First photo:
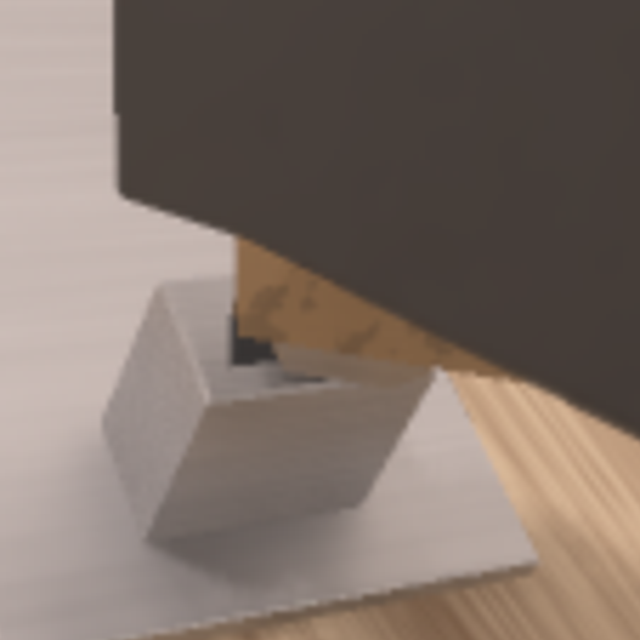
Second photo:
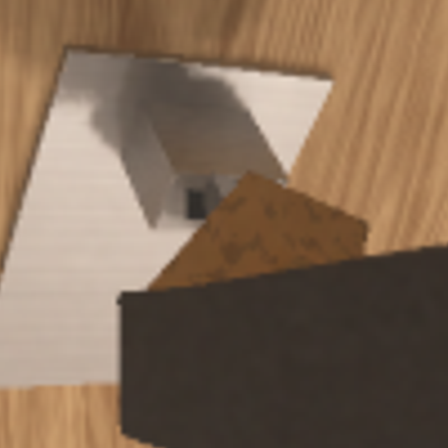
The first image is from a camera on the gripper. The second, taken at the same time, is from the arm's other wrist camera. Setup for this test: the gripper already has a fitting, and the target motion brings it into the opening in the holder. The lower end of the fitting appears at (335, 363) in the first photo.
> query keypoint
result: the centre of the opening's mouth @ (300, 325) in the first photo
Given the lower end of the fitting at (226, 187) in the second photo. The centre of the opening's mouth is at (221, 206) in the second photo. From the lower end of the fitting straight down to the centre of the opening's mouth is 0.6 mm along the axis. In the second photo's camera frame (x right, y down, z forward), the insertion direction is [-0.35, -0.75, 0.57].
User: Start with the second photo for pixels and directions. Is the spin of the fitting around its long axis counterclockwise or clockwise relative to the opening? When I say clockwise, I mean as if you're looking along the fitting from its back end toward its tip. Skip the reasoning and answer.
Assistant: clockwise

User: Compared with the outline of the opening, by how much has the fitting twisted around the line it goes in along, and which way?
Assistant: Clockwise, 19°.
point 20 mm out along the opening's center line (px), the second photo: (269, 302)
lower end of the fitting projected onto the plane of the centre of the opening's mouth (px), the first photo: (333, 368)
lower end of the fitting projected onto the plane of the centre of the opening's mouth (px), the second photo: (224, 184)
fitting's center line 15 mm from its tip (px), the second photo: (262, 258)

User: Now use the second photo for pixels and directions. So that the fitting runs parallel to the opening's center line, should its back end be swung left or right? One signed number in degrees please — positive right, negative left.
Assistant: 0
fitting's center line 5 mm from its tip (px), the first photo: (357, 321)

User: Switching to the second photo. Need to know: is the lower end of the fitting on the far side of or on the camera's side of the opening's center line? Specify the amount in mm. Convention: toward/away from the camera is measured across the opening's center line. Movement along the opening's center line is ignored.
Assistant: camera's side, 3.9 mm

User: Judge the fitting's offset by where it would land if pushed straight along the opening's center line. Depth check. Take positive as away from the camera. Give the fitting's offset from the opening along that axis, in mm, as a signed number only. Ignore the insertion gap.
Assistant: -3.9

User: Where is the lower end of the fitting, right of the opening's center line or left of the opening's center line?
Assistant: right

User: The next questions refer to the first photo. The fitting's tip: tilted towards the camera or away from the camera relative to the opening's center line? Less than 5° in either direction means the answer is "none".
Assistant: none
